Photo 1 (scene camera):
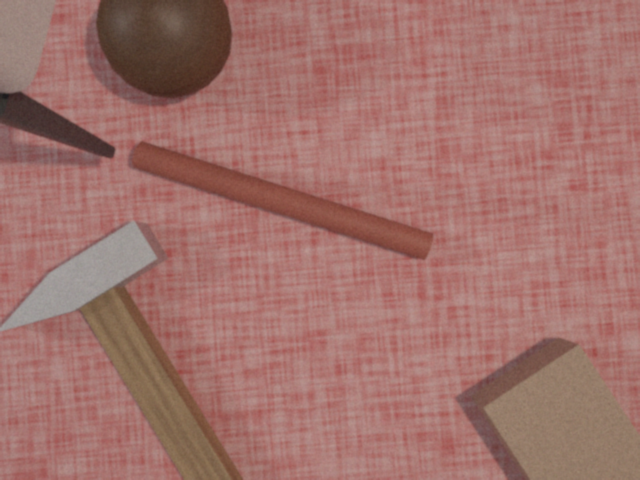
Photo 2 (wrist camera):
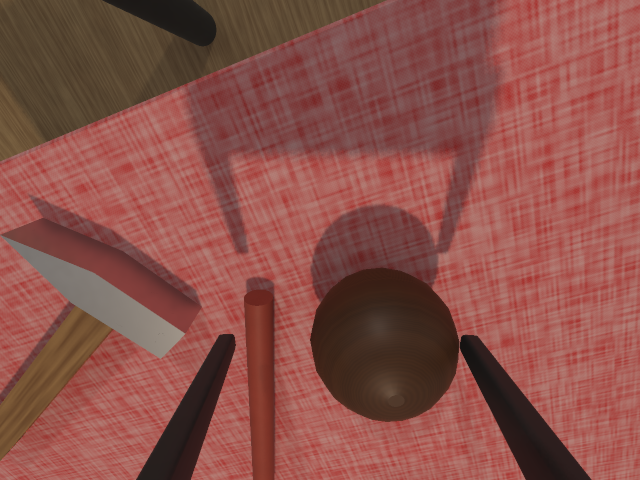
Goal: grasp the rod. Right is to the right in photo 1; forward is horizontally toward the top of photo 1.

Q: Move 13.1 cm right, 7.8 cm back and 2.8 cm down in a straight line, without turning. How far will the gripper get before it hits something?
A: About 0.1 cm
